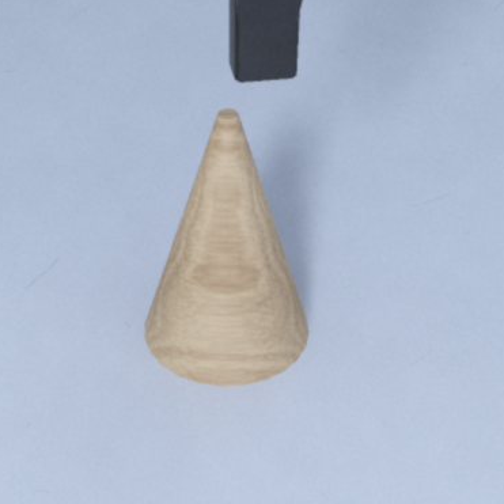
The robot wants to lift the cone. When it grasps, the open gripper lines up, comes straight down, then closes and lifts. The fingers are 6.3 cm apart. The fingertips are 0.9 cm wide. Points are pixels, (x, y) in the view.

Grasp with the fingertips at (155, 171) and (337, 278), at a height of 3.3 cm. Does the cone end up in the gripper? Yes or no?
Yes
